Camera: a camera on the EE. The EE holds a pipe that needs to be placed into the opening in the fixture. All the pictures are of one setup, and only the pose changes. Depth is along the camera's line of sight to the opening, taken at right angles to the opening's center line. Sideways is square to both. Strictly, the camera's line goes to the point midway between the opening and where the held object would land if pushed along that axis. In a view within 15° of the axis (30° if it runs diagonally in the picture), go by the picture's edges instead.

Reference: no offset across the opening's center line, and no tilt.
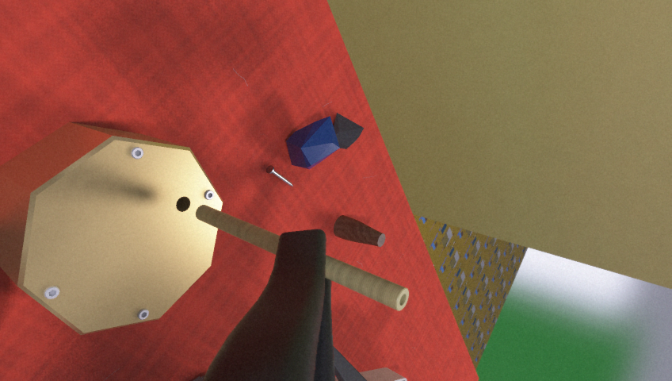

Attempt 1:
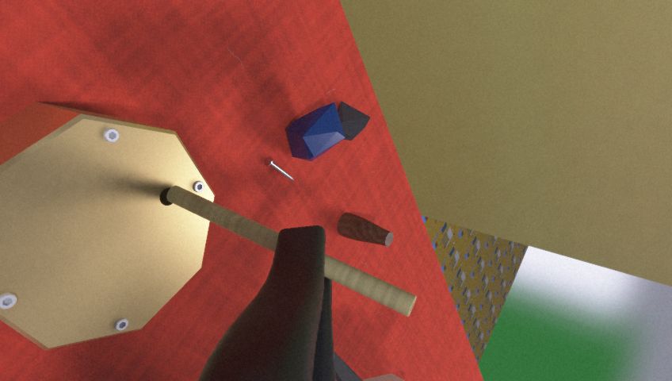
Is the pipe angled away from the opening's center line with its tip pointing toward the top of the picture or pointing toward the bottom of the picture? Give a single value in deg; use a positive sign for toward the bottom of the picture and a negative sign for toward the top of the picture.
-2.1
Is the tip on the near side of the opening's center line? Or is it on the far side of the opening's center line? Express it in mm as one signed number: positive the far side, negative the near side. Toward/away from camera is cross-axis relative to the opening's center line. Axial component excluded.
0.8
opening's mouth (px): [168, 196]
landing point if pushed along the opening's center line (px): [172, 193]
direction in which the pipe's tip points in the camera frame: [-0.88, -0.35, 0.33]
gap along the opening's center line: 1.2 mm

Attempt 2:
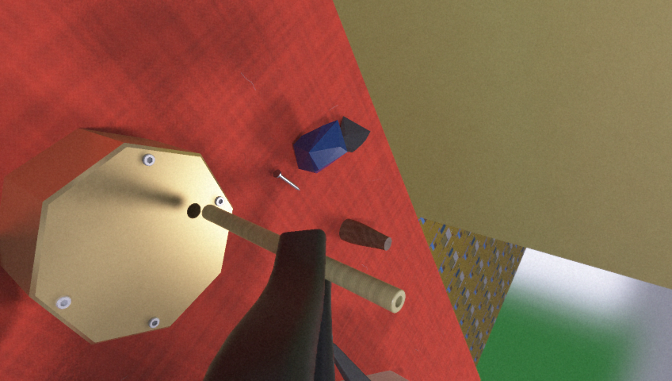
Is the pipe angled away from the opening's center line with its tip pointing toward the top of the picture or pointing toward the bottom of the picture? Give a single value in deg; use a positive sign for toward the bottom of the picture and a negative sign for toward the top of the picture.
-1.5
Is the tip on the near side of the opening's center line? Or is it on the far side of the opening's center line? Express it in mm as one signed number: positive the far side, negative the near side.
0.6
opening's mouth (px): [194, 210]
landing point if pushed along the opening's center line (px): [197, 207]
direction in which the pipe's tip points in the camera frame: [-0.74, -0.22, 0.64]
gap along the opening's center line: 8.7 mm

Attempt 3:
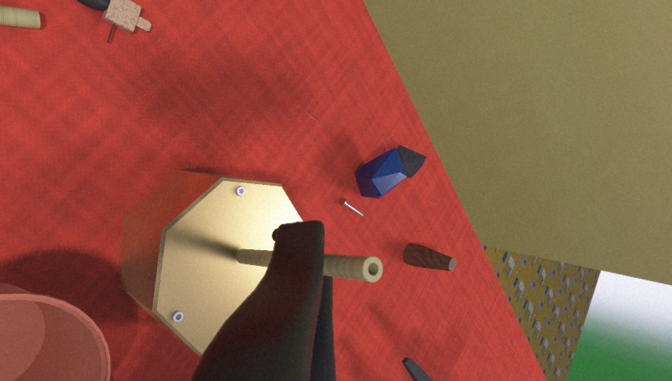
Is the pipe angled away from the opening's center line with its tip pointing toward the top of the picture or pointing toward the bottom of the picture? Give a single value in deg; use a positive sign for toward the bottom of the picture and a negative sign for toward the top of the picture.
6.5
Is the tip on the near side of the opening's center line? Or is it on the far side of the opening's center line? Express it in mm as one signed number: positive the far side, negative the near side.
-15.8
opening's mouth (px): [277, 234]
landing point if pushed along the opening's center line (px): [241, 255]
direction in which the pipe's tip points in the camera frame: [-0.54, 0.10, 0.84]
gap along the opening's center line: 1.2 mm

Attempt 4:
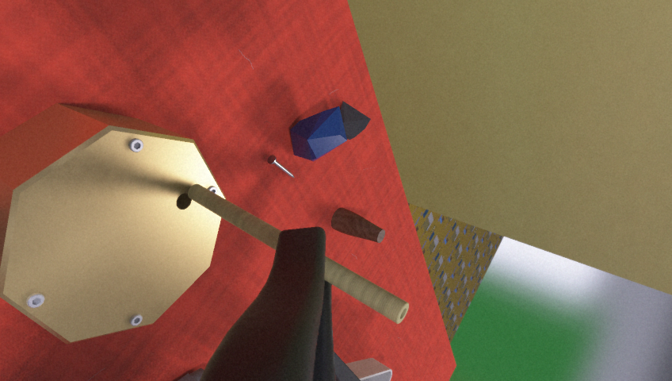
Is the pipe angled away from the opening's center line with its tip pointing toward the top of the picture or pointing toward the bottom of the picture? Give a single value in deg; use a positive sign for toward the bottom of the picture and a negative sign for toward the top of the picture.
-2.9
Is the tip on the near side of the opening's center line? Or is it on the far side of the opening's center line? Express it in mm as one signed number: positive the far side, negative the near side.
2.0
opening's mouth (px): [184, 201]
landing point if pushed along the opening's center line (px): [194, 191]
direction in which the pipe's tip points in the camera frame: [-0.79, -0.36, 0.50]
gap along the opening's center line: 0.5 mm

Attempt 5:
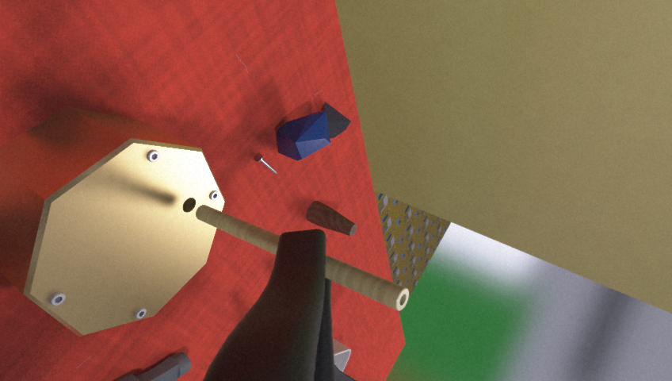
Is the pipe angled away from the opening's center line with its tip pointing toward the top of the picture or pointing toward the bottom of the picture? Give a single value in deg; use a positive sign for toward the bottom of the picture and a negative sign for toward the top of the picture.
3.6
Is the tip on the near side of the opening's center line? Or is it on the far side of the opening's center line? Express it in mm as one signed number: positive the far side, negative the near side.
0.1
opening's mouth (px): [189, 205]
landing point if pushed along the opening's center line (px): [189, 205]
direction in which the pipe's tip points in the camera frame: [-0.77, -0.22, 0.60]
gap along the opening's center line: 8.4 mm

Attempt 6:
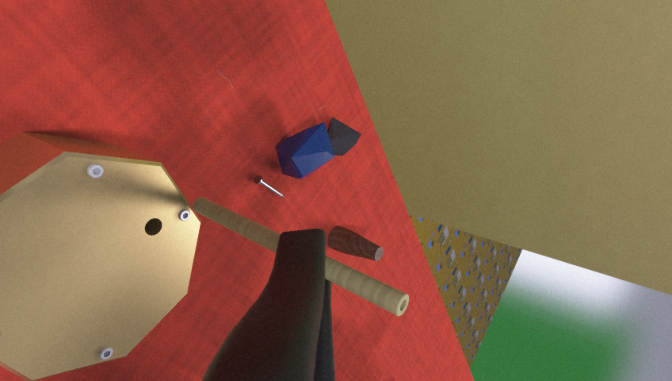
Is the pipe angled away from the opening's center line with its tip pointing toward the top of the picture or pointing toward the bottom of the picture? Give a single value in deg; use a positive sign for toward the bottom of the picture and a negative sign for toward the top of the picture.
-1.6
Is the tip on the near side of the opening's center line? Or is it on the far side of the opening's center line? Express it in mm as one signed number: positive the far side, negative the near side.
13.1
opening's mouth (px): [153, 226]
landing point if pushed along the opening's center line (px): [198, 203]
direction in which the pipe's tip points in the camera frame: [-0.78, -0.27, 0.57]
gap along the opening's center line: 1.2 mm

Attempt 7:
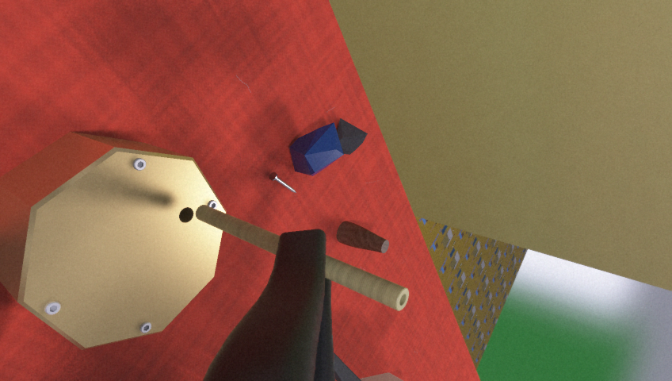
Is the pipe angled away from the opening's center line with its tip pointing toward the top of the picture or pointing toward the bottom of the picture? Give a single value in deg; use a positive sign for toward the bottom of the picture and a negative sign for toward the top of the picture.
0.0
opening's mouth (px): [186, 215]
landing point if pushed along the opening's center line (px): [189, 206]
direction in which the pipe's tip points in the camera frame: [-0.77, -0.22, 0.60]
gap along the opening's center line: 9.9 mm
